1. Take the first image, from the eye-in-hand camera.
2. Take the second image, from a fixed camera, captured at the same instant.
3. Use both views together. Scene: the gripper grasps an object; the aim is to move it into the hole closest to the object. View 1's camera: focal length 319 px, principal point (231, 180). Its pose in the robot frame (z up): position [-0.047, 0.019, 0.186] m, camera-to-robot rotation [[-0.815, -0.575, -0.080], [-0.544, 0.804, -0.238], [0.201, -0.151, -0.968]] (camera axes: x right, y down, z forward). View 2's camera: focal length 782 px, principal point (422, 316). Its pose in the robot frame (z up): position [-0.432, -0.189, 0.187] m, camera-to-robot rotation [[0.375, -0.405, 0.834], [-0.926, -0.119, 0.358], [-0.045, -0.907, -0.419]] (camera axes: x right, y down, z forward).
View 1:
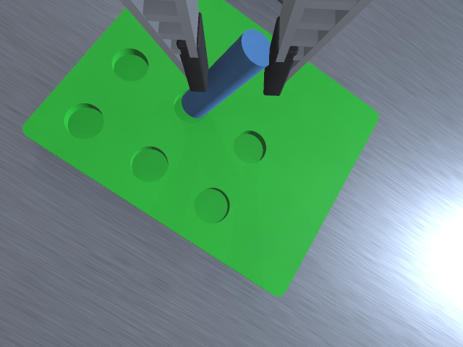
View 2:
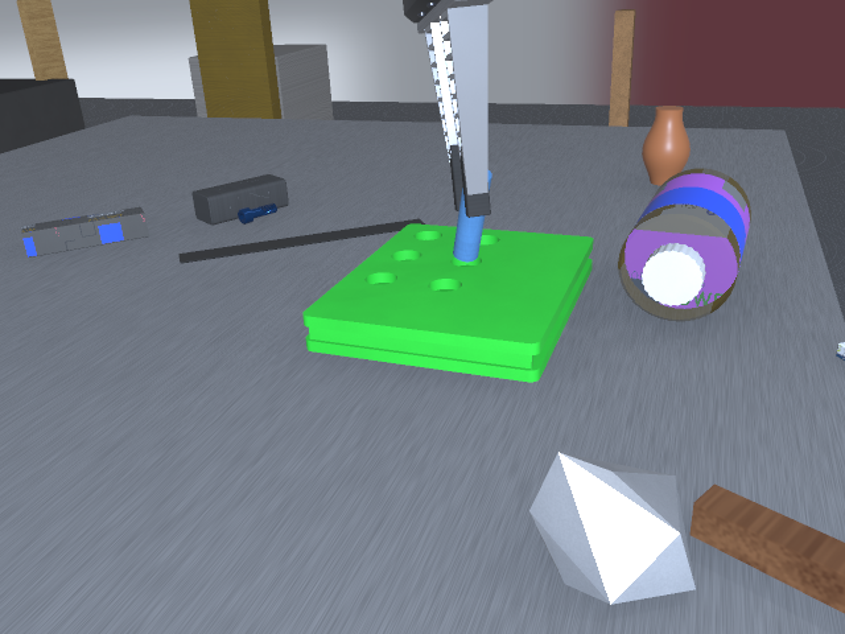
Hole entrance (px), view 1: (191, 106)
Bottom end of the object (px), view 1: (194, 104)
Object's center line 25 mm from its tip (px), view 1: (218, 83)
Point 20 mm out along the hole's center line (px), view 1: (194, 90)
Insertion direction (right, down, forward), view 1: [-0.20, 0.15, 0.97]
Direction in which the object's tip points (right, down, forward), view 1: [-0.53, 0.19, 0.83]
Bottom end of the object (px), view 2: (465, 253)
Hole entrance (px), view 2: (466, 260)
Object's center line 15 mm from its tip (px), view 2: (468, 233)
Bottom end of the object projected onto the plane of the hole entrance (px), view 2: (465, 261)
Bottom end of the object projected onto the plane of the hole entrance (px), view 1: (193, 108)
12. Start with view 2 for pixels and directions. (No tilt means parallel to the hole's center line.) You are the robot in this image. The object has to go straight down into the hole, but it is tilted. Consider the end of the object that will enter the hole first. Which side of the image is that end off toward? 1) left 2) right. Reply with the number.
1
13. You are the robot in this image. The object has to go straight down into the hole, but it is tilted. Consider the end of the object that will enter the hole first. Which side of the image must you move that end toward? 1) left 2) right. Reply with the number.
2
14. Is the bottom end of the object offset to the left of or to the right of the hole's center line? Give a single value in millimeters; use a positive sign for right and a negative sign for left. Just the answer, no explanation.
-0.4
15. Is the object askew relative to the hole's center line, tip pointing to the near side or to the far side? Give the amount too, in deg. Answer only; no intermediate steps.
Far side, 19 deg
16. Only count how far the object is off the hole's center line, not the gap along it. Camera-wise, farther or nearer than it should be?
Nearer
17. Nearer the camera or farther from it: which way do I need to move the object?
Farther from it.
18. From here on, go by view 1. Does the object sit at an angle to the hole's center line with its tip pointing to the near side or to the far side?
Near side
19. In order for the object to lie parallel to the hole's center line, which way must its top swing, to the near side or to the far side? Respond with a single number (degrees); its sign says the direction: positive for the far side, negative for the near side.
-7
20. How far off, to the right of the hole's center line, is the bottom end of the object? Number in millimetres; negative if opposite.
1.5
